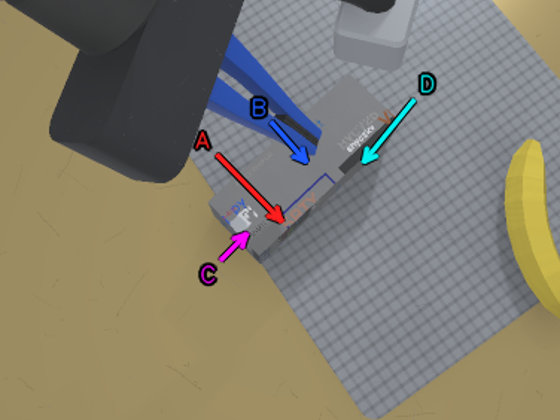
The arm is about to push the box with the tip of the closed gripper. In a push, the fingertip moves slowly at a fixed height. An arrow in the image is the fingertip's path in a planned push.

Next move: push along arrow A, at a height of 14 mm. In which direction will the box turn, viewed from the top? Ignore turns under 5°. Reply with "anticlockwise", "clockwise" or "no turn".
anticlockwise
